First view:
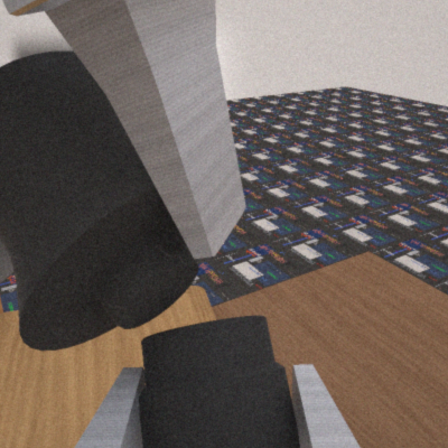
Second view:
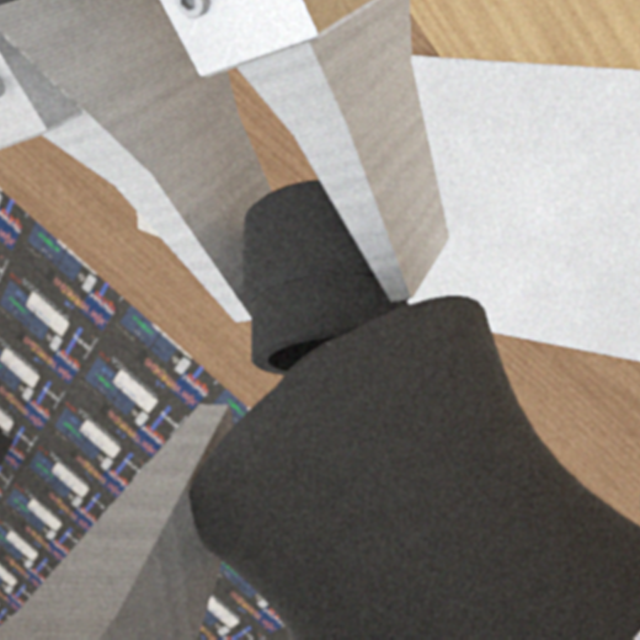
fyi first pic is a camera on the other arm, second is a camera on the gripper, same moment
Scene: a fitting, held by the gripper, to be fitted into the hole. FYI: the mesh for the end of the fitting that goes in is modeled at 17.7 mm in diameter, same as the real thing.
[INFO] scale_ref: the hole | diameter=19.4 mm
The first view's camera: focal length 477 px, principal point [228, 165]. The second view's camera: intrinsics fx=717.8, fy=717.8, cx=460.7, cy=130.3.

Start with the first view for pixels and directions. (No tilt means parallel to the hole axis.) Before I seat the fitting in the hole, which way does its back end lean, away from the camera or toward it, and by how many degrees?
Away from the camera, by 11 degrees.

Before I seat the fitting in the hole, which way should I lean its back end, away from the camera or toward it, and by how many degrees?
Toward the camera, by 11 degrees.
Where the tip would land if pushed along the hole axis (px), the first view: [165, 330]
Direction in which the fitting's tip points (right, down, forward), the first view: [0.64, 0.64, -0.42]
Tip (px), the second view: [324, 376]
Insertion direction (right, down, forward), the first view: [0.18, 0.90, -0.39]
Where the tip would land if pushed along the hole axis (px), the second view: [323, 333]
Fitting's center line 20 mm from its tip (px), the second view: [409, 507]
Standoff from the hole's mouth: 5.9 mm
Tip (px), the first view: [161, 296]
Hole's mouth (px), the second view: [333, 355]
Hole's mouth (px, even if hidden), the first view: [204, 328]

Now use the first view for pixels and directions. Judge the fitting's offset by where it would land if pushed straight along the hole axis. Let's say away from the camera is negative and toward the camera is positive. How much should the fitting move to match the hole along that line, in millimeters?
-9.7 mm

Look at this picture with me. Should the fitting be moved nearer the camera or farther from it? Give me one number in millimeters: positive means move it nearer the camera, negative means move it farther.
-9.7 mm
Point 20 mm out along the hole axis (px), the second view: [339, 502]

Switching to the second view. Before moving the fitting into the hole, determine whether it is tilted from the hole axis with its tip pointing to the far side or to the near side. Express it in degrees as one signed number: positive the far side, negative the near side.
14

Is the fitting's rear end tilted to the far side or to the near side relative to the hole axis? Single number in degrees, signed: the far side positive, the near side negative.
-14

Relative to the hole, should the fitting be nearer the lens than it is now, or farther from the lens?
Farther
